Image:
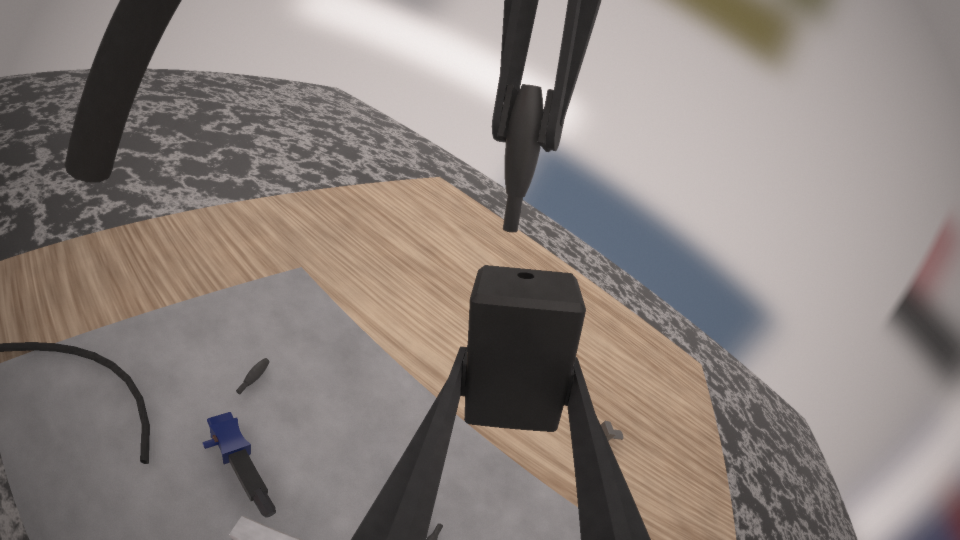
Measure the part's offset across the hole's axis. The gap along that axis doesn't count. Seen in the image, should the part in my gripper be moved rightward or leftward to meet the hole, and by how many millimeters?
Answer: Rightward, 6.4 mm
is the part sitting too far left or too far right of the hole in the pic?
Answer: too far left
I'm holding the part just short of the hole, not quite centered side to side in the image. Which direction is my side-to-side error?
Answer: Leftward.
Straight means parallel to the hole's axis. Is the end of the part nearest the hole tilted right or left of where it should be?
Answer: left
